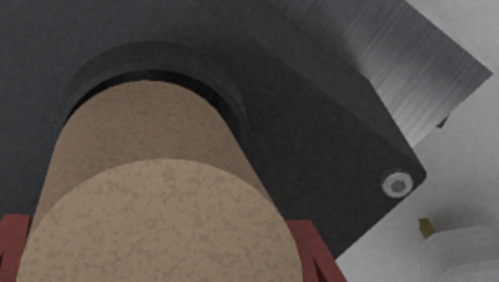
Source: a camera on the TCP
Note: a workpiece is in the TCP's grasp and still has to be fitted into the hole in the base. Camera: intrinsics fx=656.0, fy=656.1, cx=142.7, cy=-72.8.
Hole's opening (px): (151, 151)
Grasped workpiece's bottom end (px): (145, 170)
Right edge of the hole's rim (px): (243, 149)
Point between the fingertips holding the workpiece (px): (156, 232)
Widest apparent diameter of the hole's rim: 184 px
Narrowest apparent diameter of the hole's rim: 155 px
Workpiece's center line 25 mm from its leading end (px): (156, 263)
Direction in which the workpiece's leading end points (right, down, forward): [-0.06, -0.12, 0.99]
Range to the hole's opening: 12.8 cm
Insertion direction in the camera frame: [-0.01, -0.31, 0.95]
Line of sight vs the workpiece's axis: 28°
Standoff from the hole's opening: 9.4 mm
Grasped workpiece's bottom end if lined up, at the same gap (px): (152, 186)
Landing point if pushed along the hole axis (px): (144, 136)
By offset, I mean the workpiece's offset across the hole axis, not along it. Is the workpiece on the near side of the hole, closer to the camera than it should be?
Yes
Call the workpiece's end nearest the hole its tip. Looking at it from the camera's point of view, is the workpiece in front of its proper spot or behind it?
front
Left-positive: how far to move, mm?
-1.2 mm
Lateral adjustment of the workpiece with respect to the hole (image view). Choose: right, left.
Right
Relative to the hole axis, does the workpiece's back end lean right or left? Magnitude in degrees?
Right, 3°
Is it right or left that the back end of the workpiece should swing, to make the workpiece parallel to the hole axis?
Left
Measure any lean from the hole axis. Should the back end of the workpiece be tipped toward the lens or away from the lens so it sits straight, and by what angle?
Away from the lens, 11°
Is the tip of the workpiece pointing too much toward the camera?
No
